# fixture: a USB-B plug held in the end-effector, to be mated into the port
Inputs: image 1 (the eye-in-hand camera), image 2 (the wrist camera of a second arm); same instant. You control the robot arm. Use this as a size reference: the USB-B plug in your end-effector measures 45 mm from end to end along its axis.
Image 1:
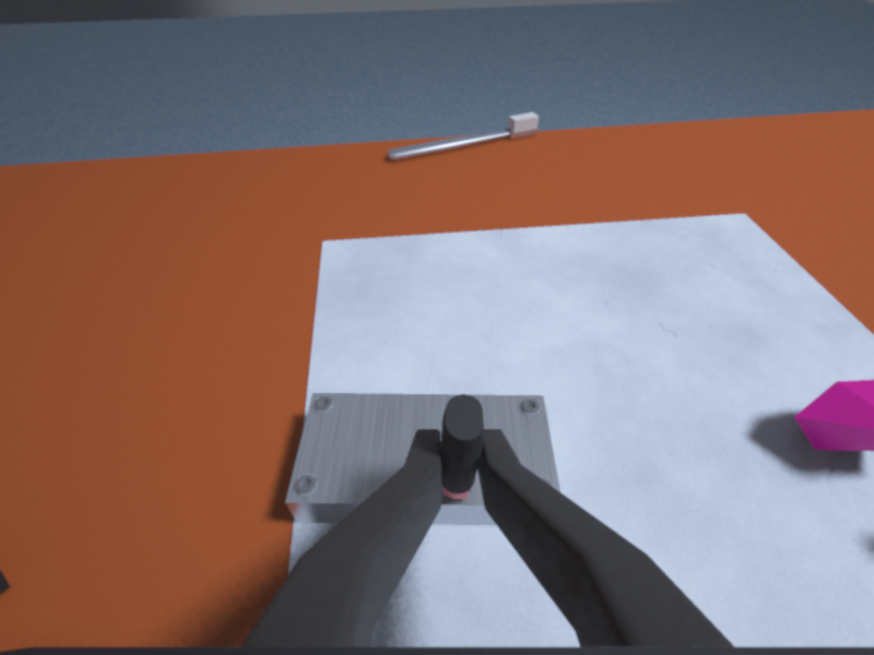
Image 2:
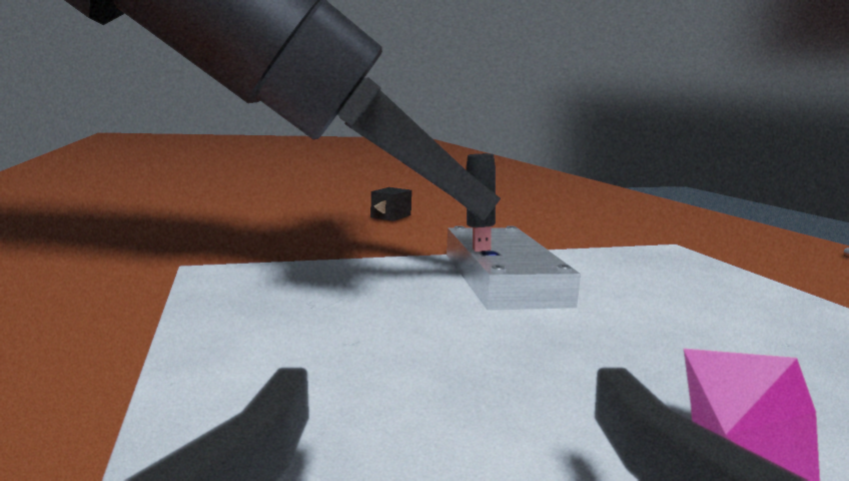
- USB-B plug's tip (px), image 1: (455, 486)
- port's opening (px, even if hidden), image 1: (455, 476)
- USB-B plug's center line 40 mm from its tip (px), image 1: (463, 426)
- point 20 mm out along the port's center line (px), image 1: (457, 444)
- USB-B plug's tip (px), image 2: (481, 248)
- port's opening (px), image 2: (489, 253)
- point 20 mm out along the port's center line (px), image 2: (492, 212)
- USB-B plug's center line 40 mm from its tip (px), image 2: (480, 166)
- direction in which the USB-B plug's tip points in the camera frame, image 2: [0.03, 0.96, 0.28]
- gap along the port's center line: 2.2 mm
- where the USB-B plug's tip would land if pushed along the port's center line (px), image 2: (480, 253)
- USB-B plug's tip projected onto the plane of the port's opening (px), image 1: (454, 489)
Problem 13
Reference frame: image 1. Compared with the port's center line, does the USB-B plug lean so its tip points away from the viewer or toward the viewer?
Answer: away
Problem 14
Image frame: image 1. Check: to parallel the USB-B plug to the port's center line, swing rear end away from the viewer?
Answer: yes
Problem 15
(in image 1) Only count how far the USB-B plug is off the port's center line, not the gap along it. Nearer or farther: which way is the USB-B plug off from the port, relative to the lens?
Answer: Nearer
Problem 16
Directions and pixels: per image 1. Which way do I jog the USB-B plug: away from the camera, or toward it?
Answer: away
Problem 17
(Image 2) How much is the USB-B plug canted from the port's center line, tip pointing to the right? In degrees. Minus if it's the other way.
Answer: 4
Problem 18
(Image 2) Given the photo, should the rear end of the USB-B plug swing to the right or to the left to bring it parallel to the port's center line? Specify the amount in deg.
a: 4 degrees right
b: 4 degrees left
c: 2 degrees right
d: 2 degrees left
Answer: a
